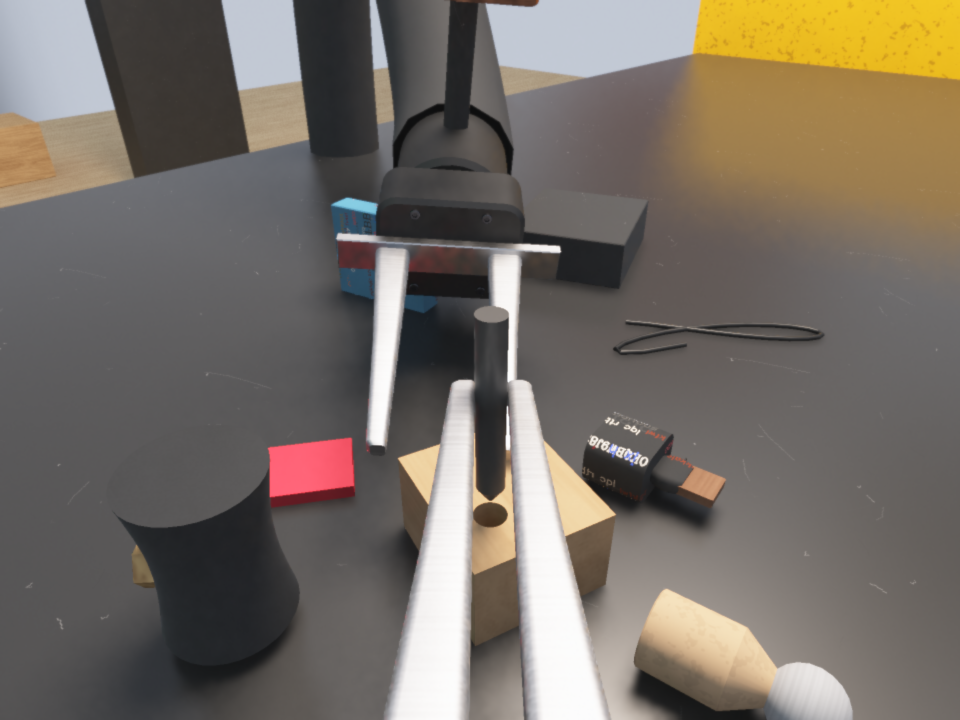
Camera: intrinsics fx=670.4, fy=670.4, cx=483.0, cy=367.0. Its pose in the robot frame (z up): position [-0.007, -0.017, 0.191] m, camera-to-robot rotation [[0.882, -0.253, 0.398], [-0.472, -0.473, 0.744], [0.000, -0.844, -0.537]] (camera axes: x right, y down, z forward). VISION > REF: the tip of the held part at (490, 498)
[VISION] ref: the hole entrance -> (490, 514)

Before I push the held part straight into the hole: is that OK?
Yes. It's lined up and straight, so push it straight in.
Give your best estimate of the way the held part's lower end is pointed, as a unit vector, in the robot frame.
[0.00, 0.00, -1.00]
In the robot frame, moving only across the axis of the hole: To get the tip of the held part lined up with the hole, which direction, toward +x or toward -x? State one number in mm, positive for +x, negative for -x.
-0.1
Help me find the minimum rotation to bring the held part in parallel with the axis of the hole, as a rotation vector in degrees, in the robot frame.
[0, 0, 0]
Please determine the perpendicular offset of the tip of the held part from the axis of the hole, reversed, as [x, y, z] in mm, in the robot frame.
[-0.1, -0.3, 0.0]
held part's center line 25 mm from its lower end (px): (490, 436)
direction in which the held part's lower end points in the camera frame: [0.00, 0.84, 0.54]
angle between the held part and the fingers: 90 degrees
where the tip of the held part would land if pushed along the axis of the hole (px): (490, 513)
